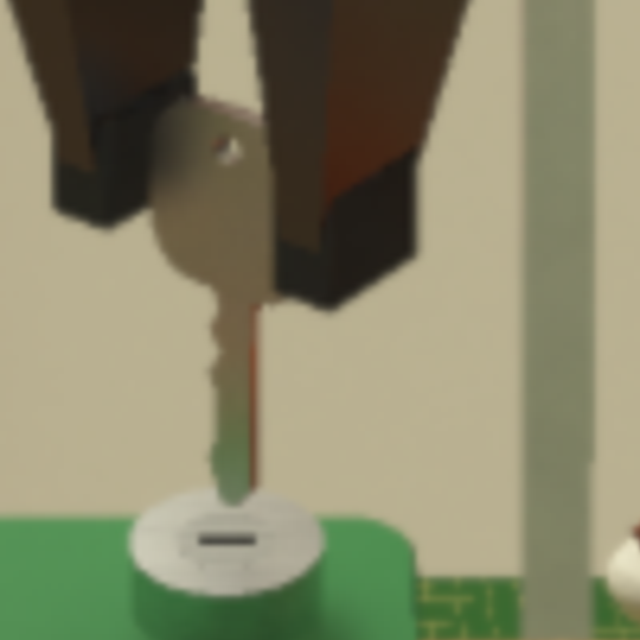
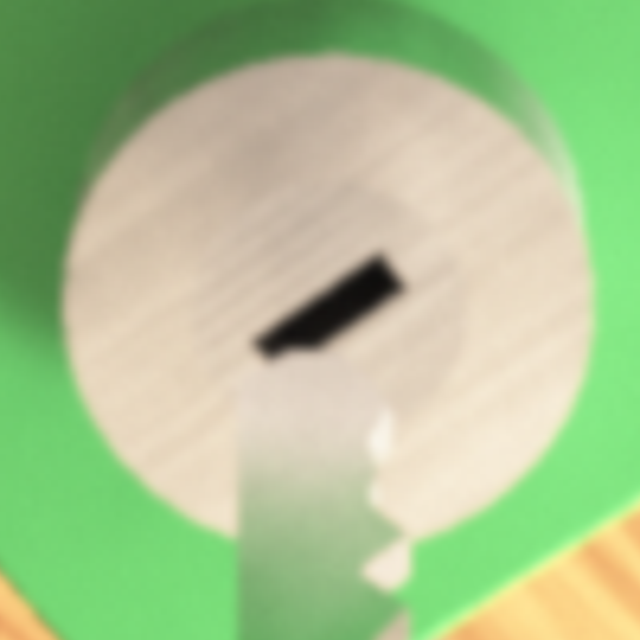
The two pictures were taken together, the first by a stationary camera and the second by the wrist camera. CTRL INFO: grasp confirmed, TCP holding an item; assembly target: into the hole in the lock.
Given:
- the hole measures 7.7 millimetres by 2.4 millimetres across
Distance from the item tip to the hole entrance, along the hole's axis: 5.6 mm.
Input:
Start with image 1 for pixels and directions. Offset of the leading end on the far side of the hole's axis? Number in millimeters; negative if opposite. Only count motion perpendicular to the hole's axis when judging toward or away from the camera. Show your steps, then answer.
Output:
Image 1: leading end at [232, 502], hole at [226, 539]
Image 2: leading end at [316, 370], hole at [328, 314]
Let g be the gap along the axis, d the offset away from image 1's camera, and s the offset to the right in image 1
s ≈ 0.7 mm
In image 1 it looks 4.7 mm out along the axis: 0.84 g + 0.54 d = 4.7
In image 2 it looks -0.5 mm across the axis (right is positive): 0.62 d - 0.78 s = -0.5
Solving: g = 5.5 mm, d = 0.1 mm
Answer: 0.1

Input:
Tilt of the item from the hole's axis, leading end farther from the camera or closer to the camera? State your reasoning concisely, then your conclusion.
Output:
If it were straight, the item would be seen about 58° from end-on
It's seen about 60° from end-on
Its rear end leans 60 - 58 = 2° farther from the camera, so its leading end points closer to the camera
Answer: Closer

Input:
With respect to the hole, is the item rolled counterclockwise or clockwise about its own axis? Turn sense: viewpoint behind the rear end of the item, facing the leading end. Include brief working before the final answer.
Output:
Across its leading end, its midline runs from [225, 500] to [239, 505]
Matched to the hole, that would run from [224, 502] to [240, 502]
So it's rolled about 36° clockwise
Answer: Clockwise

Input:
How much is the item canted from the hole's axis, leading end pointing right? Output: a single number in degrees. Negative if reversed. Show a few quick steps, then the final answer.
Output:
Leading end at [232, 502]
50 mm back along its center line: [234, 150]
If it were straight, that would be at [233, 158]
The difference has a component of 0.8 px right
At about 7.93 px/mm, that's 0.8 / 7.93 = 0.1 mm
Its rear end leans asin(0.1 / 50) = 0° that way
Answer: 0
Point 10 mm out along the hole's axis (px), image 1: [226, 473]
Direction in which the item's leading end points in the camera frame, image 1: [-0.02, 0.97, 0.25]
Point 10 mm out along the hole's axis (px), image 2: [328, 398]
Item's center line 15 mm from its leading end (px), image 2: [323, 520]
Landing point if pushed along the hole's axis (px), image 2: [317, 324]
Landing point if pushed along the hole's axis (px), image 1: [232, 539]

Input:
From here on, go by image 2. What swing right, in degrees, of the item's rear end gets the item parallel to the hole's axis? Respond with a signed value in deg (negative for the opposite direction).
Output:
-1
